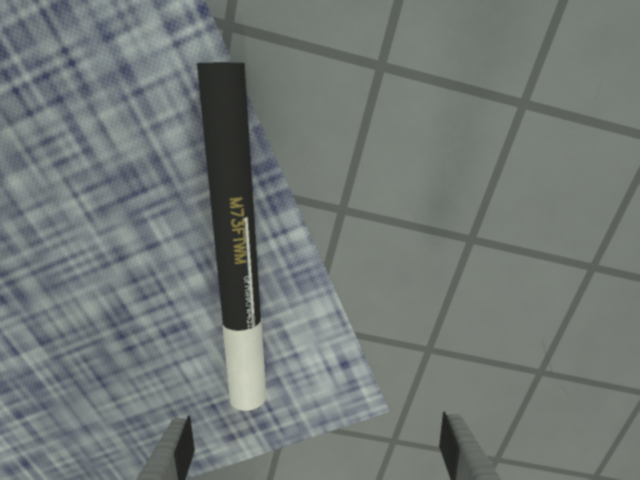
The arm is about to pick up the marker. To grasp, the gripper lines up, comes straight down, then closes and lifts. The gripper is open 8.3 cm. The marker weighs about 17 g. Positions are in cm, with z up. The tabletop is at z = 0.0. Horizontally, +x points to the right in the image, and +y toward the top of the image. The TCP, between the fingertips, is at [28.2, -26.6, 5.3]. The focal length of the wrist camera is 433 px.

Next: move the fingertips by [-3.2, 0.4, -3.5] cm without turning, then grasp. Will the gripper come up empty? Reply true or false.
true

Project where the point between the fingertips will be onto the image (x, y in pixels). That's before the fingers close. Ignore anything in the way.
[237, 359]

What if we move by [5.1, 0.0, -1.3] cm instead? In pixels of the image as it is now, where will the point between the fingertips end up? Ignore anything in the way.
[455, 401]

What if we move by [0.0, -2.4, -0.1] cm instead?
[317, 479]
